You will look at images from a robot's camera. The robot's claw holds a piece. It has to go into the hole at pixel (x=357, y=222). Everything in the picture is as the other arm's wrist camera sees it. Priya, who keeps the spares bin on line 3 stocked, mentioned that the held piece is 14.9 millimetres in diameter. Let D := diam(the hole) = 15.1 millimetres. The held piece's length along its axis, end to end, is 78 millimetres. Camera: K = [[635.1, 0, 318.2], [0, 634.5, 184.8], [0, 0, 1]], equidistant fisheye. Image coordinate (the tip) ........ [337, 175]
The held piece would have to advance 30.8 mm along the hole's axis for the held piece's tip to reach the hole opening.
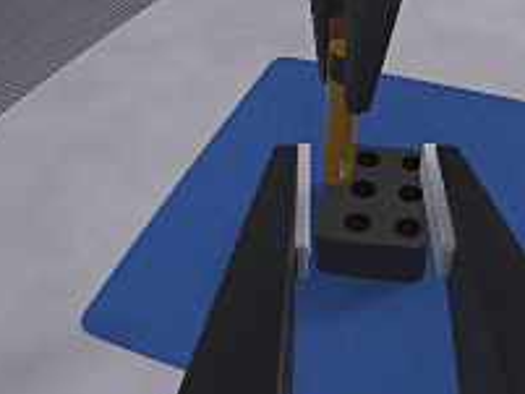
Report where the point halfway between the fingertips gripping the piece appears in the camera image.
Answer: [343, 95]
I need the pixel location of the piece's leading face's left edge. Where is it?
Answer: [322, 174]
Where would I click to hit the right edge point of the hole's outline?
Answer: [371, 222]
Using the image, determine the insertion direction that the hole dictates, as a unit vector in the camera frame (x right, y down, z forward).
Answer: [0.01, 0.74, 0.67]
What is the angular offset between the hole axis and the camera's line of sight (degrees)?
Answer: 44.8 deg
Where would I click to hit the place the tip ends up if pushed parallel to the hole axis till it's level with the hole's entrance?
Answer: [336, 217]
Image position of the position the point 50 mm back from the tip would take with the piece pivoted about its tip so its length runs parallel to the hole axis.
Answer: [338, 94]
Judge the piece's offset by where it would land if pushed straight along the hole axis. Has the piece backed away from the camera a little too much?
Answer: Yes
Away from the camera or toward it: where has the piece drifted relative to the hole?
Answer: Away from it
